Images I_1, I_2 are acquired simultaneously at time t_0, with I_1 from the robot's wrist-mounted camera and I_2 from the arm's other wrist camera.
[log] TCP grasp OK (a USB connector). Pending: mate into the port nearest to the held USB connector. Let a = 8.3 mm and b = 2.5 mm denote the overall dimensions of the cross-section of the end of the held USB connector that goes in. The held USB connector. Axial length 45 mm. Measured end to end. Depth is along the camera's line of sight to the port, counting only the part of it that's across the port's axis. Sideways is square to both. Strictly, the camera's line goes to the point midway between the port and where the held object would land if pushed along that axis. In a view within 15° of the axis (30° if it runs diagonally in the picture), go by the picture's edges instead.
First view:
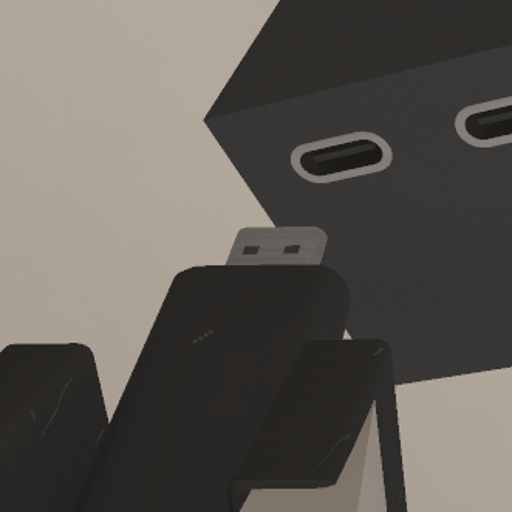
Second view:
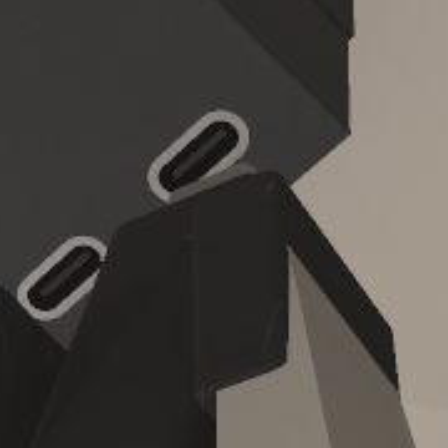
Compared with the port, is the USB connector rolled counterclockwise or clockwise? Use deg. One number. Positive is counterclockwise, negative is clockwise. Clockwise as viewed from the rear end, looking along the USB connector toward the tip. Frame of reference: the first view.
-17.2
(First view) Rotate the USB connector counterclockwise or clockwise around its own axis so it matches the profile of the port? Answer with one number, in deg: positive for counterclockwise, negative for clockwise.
17.2
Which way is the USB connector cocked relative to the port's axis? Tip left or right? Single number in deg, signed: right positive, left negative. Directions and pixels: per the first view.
-4.3
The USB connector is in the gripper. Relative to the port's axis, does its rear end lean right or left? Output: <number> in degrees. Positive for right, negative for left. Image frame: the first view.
4.3
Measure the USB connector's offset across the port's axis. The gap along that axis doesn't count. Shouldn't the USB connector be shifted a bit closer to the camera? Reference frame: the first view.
Yes
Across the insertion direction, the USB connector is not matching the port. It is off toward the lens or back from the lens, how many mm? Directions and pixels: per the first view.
Back from the lens, 2.1 mm.
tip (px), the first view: [282, 235]
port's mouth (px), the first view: [341, 157]
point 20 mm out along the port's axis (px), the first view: [277, 302]
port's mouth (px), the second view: [198, 157]
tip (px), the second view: [213, 187]
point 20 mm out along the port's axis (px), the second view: [180, 261]
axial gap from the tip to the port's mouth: 10.7 mm
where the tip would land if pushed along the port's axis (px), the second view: [220, 136]
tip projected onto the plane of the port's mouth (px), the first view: [316, 164]
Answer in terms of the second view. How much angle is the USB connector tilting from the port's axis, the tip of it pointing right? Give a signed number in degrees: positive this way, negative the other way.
3.9
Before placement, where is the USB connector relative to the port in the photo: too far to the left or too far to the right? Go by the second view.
It's too far to the right.
